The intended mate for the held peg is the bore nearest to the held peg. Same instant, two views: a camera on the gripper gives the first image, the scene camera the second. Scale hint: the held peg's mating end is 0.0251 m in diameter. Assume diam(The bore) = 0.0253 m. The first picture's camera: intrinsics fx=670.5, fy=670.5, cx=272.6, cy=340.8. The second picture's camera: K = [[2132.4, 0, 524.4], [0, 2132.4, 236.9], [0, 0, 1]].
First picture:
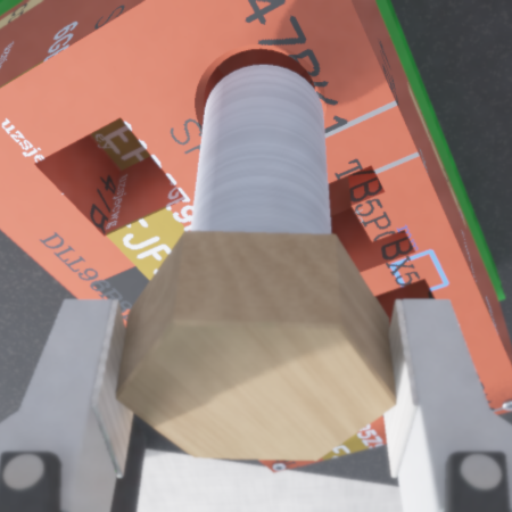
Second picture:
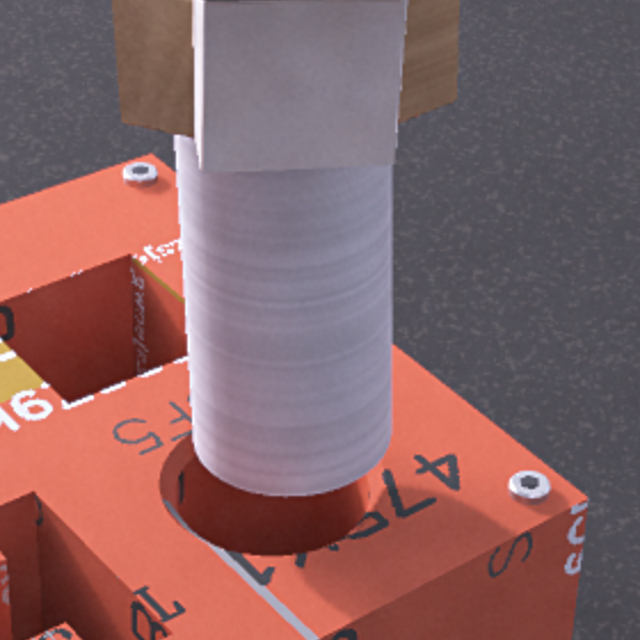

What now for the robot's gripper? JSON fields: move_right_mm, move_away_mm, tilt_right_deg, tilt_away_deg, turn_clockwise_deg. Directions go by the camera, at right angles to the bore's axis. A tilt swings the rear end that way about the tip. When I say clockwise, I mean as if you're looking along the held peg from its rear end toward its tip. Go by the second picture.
{"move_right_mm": -2.4, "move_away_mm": 0.6, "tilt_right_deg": 2, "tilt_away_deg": 0, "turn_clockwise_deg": 0}
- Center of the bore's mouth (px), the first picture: (260, 108)
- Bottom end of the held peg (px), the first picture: (264, 120)
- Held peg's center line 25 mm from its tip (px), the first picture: (262, 199)
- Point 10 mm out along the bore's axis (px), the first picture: (260, 134)
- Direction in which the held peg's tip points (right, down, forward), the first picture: [0.01, -0.79, 0.61]
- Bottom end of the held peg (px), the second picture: (292, 432)
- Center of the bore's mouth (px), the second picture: (273, 480)
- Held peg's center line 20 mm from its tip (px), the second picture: (289, 303)
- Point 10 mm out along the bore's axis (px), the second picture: (273, 419)
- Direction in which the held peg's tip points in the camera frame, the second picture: [-0.04, 0.83, 0.55]
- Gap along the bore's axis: 8.4 mm
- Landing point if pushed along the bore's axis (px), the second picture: (291, 483)
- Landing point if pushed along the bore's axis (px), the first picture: (264, 98)
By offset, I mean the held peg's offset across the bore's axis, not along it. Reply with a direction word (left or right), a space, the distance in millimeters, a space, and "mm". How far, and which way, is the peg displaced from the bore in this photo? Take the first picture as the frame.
right 0.8 mm
